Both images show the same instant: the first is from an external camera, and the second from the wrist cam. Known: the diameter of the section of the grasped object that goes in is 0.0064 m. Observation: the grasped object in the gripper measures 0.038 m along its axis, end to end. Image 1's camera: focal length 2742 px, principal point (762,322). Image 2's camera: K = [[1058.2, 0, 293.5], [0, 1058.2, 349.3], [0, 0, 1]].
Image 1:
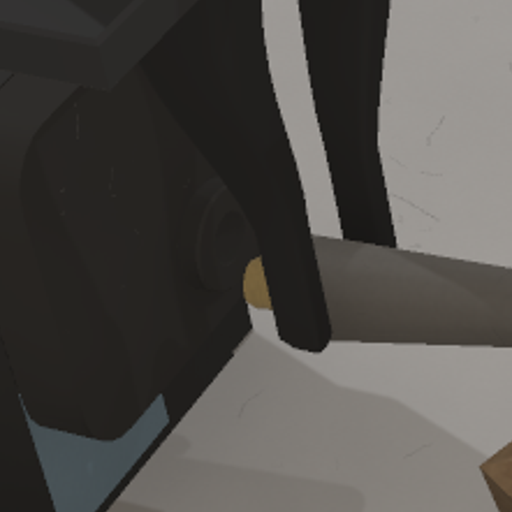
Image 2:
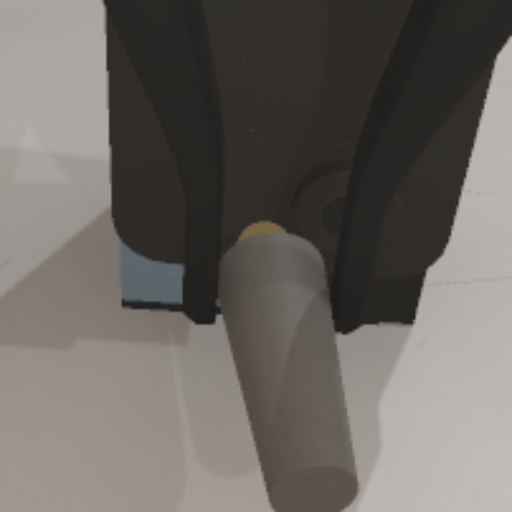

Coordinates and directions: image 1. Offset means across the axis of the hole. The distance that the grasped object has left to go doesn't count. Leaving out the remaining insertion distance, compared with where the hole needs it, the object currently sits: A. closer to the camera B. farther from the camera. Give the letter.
A
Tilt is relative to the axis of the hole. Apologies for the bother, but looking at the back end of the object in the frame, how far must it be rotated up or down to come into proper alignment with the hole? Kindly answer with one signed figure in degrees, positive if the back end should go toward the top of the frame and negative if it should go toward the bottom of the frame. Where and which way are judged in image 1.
-6°
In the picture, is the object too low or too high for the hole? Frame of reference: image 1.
It's too low in the picture.
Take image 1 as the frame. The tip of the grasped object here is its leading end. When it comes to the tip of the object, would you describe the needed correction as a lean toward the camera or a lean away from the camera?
Away
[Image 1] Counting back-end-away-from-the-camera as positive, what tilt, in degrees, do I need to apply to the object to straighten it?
-6 degrees
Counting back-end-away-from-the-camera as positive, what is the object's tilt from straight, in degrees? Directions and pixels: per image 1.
6 degrees
